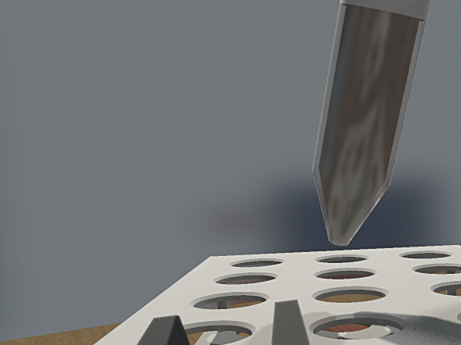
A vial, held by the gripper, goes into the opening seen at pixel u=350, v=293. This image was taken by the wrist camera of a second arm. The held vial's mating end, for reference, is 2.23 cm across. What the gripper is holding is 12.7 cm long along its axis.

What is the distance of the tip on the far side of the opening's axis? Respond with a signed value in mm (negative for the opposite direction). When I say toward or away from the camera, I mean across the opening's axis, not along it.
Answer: -16.4
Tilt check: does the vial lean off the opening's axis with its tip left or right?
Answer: Left
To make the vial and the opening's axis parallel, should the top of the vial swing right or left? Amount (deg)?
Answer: Left, 12.8 degrees
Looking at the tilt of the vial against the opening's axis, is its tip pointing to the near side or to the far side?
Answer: Far side
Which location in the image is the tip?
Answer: (338, 242)
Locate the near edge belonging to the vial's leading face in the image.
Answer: (338, 245)
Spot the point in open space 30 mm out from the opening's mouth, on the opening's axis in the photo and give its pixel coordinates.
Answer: (346, 201)
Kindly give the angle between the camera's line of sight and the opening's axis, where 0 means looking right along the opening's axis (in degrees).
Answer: 77.8 degrees
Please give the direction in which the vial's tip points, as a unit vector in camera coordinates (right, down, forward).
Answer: [-0.19, 0.92, 0.35]
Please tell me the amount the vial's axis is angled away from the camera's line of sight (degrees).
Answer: 70.3 degrees
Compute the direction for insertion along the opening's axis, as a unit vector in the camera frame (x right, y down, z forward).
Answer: [0.04, 0.99, 0.14]
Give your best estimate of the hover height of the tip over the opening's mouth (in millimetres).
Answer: 19.0 mm
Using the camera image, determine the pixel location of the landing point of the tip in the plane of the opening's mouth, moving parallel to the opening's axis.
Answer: (341, 306)
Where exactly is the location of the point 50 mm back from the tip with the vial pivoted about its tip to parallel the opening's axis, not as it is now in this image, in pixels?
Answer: (330, 65)
